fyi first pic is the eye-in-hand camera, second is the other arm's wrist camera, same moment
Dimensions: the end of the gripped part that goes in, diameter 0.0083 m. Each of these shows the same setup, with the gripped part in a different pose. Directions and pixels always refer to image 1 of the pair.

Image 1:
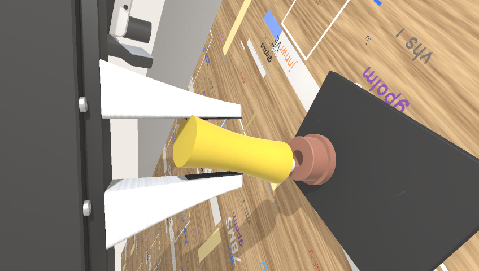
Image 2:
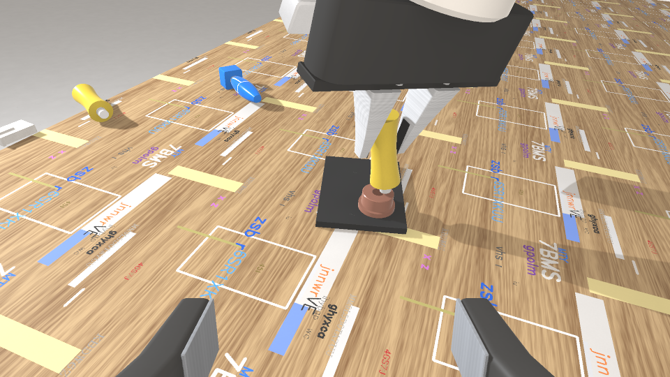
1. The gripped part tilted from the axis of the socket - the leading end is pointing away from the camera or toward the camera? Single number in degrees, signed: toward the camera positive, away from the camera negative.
-5
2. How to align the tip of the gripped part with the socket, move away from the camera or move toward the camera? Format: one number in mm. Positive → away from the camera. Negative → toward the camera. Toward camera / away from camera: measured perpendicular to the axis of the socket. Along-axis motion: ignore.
-3
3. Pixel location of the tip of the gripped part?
(289, 165)

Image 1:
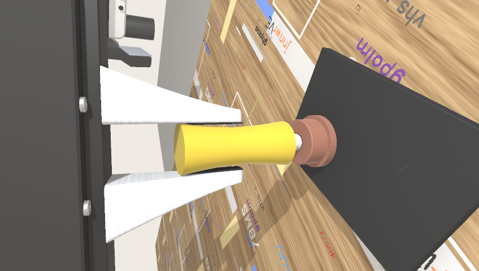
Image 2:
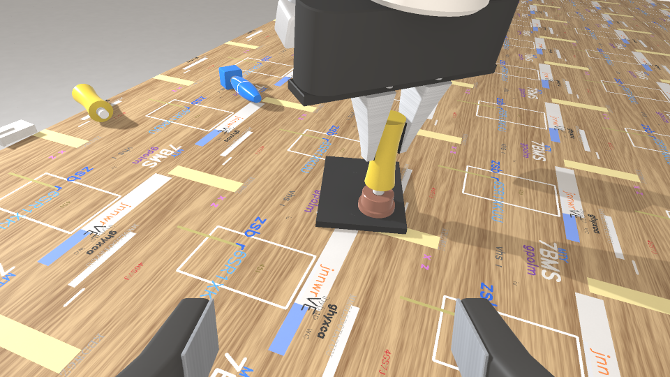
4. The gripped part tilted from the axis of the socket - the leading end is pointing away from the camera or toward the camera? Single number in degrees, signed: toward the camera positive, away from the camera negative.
0
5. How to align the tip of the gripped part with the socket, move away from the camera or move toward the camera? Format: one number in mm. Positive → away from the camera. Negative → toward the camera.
0
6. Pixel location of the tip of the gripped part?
(296, 142)

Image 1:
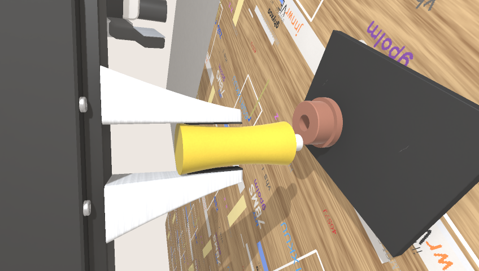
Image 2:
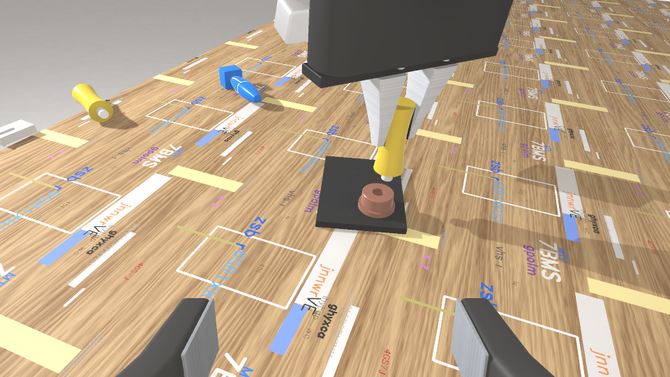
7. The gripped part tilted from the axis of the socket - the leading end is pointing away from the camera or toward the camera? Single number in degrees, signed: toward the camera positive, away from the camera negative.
0
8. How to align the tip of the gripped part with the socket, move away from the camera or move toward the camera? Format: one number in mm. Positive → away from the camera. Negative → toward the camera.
3
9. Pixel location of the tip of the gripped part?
(298, 142)
